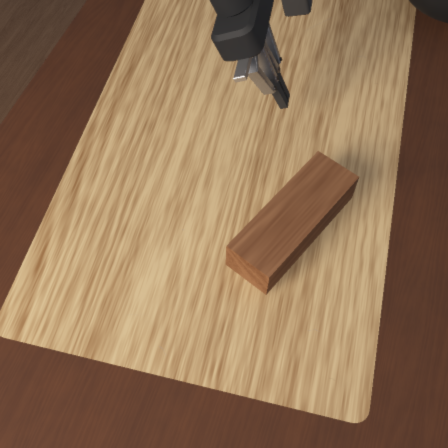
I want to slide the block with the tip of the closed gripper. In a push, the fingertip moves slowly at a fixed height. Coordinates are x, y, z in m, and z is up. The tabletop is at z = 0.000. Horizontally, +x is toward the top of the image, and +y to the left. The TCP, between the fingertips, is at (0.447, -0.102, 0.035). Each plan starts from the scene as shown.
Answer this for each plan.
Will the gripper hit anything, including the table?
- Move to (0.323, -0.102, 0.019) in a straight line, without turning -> Yes.
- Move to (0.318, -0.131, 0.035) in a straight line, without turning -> Yes.
